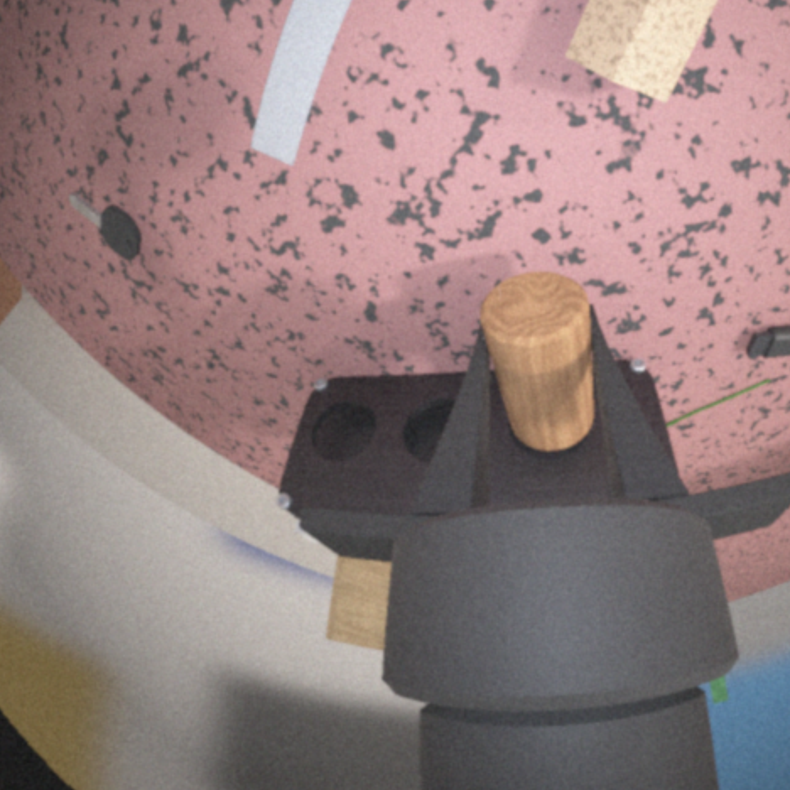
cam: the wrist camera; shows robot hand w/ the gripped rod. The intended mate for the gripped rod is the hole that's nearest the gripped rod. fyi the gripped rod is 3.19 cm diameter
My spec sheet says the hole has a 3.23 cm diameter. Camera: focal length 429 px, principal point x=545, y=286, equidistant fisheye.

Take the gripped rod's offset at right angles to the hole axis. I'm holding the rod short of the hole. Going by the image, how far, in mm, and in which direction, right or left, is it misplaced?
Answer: 1.4 mm, right
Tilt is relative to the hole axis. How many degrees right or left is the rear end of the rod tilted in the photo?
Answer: 2° left.
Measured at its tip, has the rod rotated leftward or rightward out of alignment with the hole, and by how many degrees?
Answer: Rightward, 2°
